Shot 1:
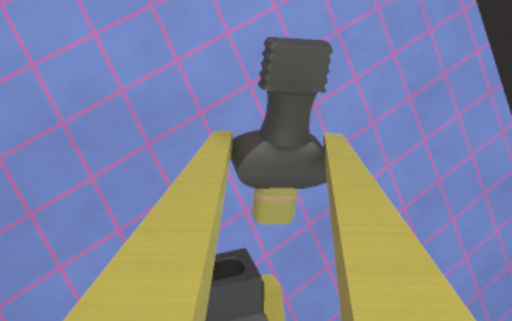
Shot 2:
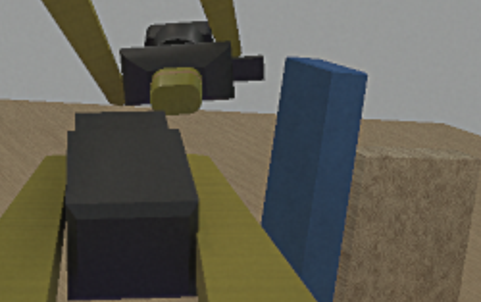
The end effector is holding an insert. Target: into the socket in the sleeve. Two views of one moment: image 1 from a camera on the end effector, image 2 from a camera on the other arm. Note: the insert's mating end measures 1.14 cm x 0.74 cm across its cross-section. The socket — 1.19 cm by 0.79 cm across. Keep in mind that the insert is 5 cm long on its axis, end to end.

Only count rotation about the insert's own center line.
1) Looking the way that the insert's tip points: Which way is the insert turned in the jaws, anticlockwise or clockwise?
Anticlockwise

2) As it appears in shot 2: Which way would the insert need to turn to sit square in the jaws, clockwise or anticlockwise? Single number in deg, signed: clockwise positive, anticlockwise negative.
-16

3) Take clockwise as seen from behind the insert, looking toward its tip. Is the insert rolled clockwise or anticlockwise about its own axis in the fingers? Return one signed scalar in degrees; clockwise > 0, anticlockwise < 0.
-16

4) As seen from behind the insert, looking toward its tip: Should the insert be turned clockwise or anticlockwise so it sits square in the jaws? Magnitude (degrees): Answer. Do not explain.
Clockwise, 16°
